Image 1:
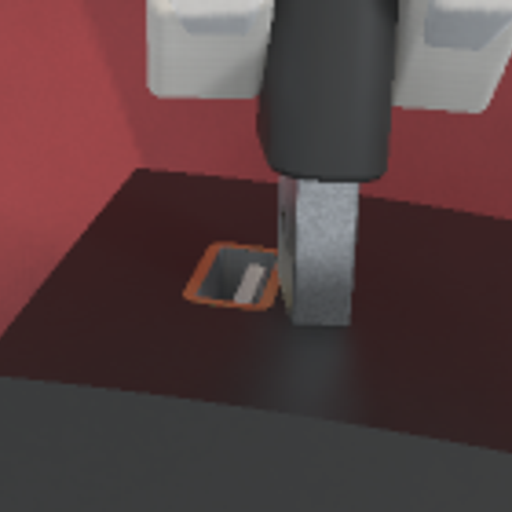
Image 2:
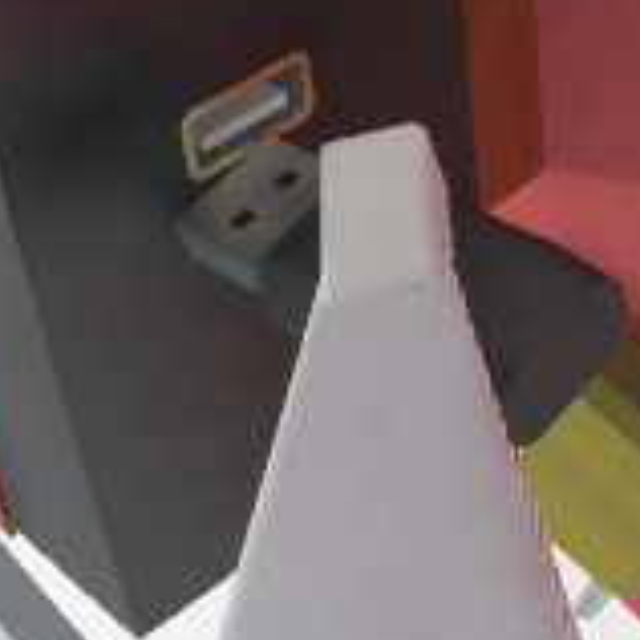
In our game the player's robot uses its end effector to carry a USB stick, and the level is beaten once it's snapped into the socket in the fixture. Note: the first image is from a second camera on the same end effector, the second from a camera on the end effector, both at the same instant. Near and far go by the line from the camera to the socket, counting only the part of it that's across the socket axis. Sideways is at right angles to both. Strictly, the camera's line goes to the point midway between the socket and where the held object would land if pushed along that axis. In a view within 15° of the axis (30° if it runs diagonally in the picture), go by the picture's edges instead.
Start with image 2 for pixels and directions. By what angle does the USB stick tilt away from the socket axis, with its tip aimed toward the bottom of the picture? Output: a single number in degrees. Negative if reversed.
1
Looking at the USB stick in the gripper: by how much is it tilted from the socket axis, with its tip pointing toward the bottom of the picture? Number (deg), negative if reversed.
1
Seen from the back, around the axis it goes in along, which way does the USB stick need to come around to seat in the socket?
Clockwise
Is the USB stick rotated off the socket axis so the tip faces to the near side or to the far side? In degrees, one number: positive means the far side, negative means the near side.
1
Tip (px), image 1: (311, 298)
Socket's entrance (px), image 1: (238, 274)
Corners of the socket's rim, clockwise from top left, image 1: (221, 246), (279, 254), (258, 306), (194, 297)
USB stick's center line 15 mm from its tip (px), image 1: (321, 118)
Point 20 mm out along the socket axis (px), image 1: (252, 41)
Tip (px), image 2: (230, 195)
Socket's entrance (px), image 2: (249, 115)
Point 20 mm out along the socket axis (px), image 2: (418, 196)
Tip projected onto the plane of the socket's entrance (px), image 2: (228, 194)
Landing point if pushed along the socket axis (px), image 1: (310, 301)
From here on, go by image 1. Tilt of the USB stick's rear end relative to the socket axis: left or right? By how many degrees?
2° left
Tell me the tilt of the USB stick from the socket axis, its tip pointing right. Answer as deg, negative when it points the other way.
2
